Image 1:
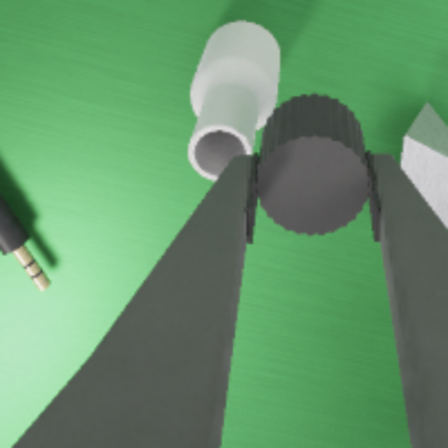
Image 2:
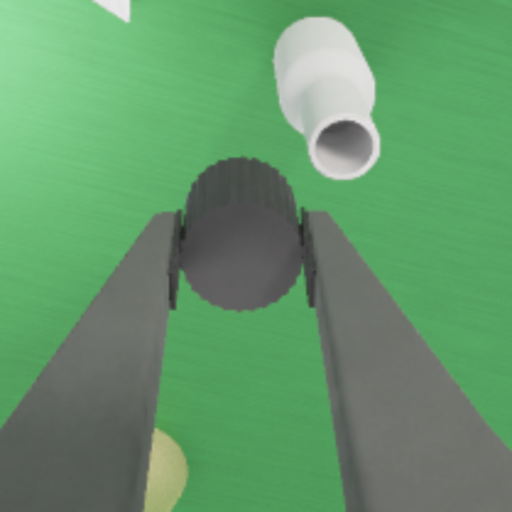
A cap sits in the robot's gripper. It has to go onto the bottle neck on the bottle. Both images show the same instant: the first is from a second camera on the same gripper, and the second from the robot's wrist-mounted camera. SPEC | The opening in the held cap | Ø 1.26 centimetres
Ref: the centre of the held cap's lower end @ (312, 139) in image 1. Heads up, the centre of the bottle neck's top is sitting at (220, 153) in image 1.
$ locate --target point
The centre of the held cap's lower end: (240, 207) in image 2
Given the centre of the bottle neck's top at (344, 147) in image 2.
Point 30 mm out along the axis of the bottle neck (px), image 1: (196, 255)
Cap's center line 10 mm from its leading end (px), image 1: (312, 170)
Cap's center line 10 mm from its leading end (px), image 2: (241, 240)
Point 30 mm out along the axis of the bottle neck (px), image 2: (374, 242)
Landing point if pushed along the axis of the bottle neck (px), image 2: (240, 185)
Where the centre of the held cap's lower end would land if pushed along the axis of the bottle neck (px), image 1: (312, 120)
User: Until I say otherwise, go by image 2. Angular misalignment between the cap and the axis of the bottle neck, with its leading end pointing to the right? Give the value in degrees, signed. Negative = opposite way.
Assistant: 0
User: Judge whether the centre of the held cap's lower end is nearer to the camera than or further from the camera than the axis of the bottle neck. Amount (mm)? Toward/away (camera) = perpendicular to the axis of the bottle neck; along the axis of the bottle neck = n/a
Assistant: 3.7 mm further
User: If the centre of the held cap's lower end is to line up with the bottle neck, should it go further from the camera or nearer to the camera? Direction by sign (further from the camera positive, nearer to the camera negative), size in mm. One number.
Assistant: -3.7
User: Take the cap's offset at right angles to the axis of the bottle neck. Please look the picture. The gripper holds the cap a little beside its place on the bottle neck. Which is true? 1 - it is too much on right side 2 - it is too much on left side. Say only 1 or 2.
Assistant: 2
